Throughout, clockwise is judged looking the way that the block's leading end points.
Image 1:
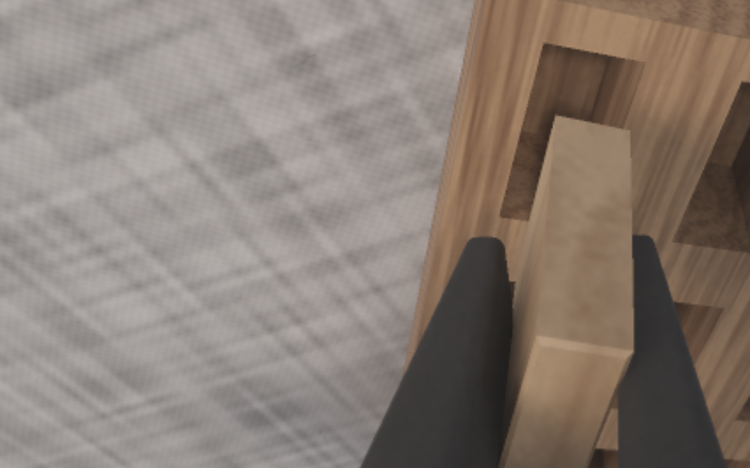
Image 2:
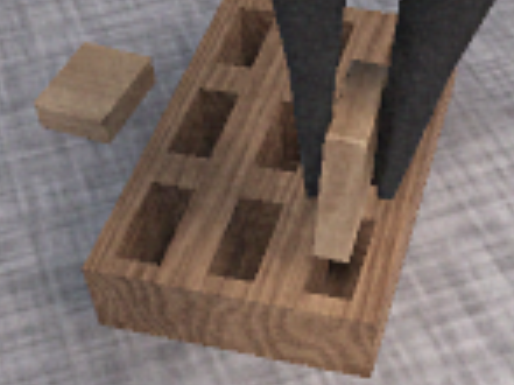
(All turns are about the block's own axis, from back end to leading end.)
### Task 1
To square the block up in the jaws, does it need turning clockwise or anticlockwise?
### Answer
Anticlockwise
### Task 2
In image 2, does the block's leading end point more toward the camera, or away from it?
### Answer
Away
